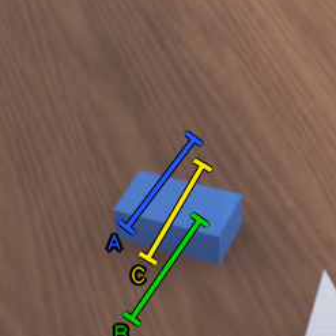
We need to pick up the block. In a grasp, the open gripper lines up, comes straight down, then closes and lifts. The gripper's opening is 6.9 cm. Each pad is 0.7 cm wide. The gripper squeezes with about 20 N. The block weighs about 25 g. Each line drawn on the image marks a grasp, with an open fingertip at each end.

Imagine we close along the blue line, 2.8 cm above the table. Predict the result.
The fingers miss it, and close on air.
